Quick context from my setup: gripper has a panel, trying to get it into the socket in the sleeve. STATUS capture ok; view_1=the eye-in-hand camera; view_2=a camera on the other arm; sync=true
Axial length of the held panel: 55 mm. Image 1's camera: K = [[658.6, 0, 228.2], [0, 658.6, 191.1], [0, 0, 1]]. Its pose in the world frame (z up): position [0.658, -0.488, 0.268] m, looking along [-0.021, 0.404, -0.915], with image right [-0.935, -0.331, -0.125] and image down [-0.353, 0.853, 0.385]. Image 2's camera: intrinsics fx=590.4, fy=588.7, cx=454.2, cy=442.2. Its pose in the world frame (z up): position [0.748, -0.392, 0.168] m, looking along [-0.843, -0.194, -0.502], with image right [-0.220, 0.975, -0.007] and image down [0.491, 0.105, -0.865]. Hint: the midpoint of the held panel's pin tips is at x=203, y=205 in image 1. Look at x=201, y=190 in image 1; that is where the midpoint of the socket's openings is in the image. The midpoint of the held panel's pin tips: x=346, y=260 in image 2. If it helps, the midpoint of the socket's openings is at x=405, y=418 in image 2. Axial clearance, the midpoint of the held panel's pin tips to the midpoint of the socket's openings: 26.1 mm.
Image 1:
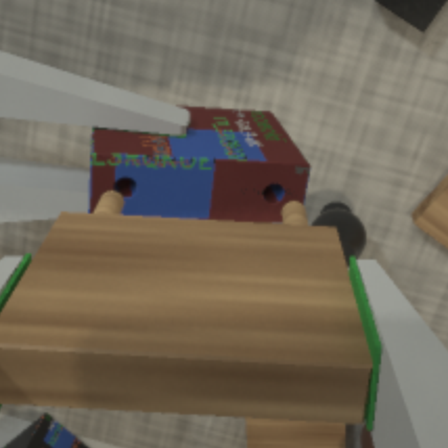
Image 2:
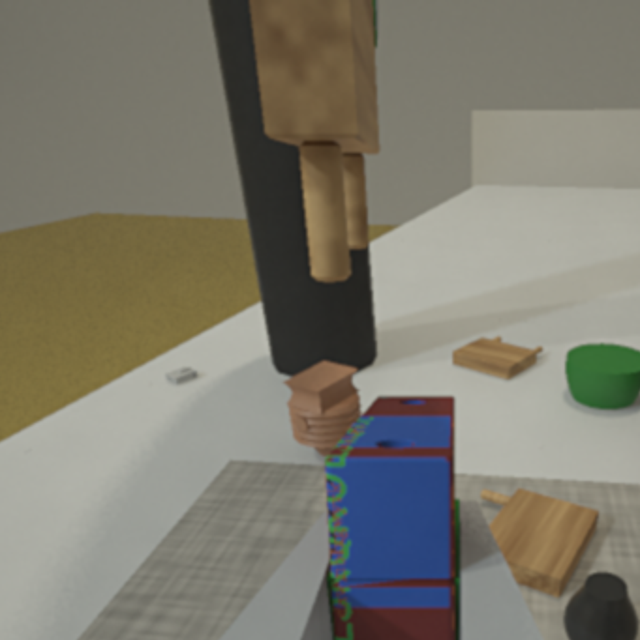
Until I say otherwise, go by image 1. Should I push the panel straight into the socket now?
Not yet. Tilt the panel's tail end 10° to the right and 4° away from the viewer, pivoting on its leading end. Twist it 4° clockwise, as seen from its tail end. Move the panel 0.6 mm to the right and 9.4 mm away from the viewer. Then slide it straight in.
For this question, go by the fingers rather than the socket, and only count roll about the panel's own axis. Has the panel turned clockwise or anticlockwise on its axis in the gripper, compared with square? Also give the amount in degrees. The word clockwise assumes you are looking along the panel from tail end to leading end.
Clockwise, 3°
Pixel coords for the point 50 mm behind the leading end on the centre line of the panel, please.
x=180, y=362
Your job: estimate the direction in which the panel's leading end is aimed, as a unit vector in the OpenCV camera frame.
[0.03, -0.40, 0.91]
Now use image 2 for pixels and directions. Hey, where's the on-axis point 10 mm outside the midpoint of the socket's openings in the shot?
x=404, y=360
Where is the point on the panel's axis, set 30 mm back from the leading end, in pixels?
x=329, y=31
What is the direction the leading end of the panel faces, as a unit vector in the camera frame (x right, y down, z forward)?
[0.00, 0.91, 0.41]
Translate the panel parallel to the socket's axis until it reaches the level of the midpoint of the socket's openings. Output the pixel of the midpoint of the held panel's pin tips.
x=352, y=423
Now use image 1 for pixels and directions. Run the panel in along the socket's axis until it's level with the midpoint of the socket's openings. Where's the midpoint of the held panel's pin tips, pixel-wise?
x=188, y=158
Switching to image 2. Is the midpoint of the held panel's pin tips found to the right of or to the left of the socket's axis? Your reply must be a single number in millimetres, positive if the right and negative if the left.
-9.0
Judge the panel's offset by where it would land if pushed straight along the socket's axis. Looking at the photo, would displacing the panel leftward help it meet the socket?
No
